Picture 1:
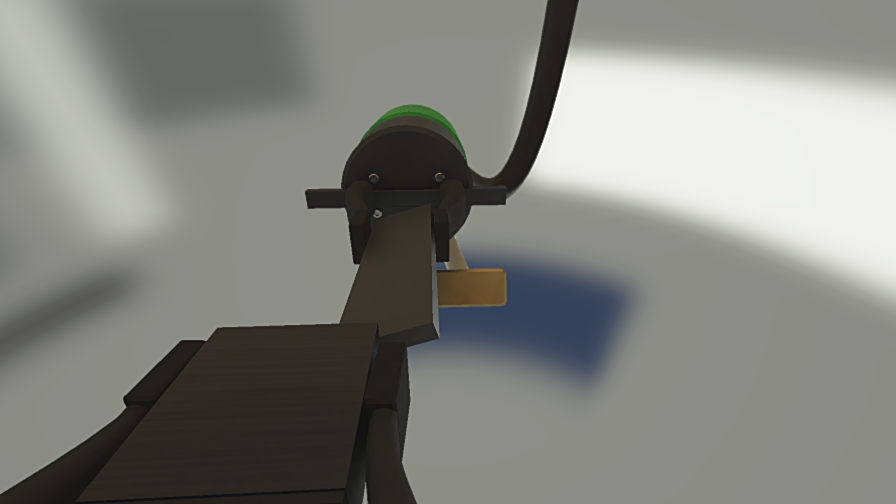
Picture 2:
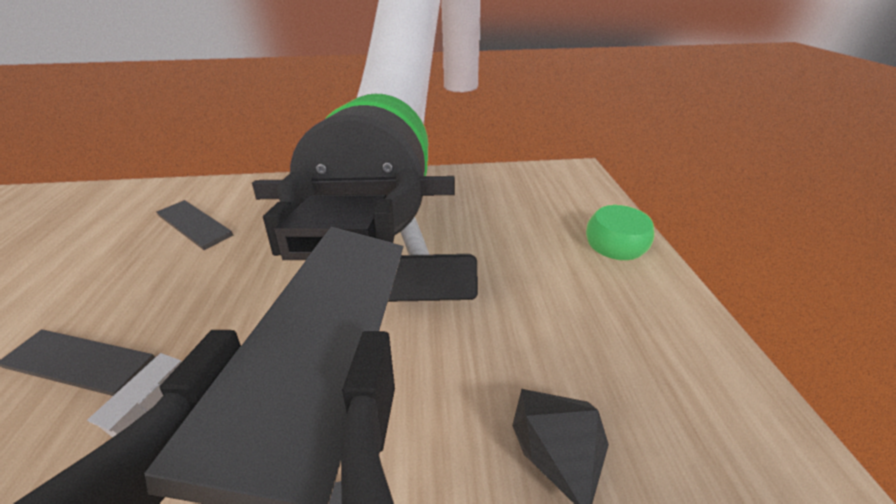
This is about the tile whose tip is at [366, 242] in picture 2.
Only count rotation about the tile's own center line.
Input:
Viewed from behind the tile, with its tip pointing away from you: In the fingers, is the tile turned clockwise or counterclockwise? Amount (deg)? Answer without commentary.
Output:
16.5° clockwise

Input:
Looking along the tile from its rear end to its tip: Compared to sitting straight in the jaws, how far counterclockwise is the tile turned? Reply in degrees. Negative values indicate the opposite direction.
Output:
-16.5

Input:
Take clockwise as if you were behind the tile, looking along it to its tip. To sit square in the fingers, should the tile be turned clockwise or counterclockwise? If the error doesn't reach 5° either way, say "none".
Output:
Counterclockwise
